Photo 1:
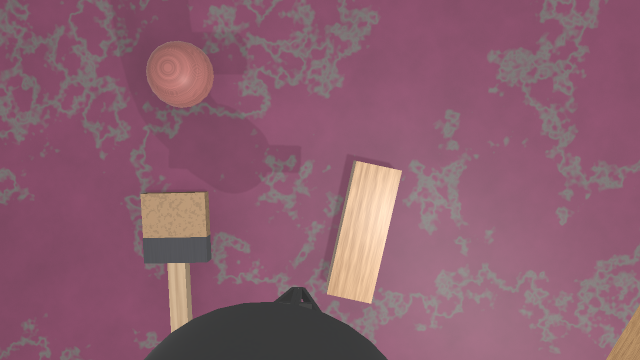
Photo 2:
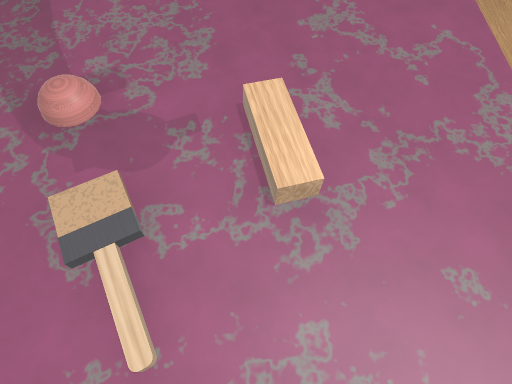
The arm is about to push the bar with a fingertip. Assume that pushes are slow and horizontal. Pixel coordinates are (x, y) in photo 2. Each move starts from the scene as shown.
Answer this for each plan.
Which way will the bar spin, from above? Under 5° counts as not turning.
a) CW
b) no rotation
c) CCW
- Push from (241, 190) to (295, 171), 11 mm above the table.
c
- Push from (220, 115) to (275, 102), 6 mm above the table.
a
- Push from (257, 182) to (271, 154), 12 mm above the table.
c
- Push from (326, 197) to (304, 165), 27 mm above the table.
b
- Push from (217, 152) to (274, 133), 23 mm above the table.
b
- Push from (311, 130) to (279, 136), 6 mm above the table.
c
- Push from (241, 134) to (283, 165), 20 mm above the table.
c
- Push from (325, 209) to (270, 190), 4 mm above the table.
a
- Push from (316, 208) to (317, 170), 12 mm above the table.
c
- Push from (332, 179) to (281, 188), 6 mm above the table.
a
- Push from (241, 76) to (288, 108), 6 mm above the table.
a
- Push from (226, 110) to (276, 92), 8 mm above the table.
a
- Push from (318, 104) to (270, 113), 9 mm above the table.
c
